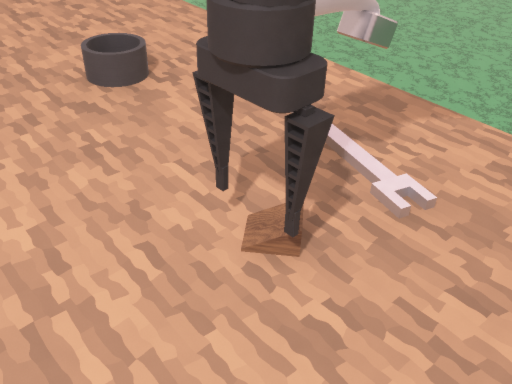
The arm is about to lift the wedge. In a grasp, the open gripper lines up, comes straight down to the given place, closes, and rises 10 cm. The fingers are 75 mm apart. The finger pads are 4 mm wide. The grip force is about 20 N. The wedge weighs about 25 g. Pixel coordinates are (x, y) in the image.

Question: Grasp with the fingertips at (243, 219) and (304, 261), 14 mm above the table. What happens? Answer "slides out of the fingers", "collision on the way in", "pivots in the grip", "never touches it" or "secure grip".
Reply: slides out of the fingers
